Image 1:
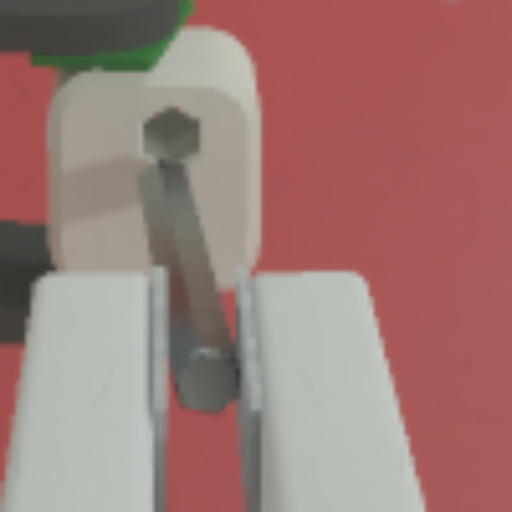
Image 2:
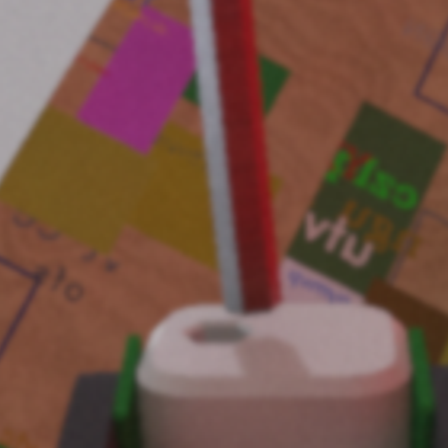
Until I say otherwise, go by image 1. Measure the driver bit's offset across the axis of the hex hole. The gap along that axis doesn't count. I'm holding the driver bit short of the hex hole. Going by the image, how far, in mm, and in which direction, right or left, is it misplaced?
0.9 mm, left
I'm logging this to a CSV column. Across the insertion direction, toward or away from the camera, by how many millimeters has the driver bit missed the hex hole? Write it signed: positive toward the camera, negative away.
-4.3
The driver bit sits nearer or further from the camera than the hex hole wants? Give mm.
Further, 4.3 mm.
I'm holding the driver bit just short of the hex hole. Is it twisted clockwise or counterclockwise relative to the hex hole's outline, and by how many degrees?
Counterclockwise, 13 degrees.
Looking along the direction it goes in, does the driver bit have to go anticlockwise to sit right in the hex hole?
No
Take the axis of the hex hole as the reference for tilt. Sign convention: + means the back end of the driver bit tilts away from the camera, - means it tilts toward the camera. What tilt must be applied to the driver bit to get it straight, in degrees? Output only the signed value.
+5
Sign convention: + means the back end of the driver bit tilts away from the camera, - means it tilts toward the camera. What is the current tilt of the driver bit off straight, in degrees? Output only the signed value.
-5
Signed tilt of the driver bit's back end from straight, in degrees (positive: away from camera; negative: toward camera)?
-5°
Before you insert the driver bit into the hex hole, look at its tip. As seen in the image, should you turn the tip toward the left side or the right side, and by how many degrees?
The right side, 4 degrees
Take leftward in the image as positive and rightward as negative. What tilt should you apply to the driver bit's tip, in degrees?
-4°
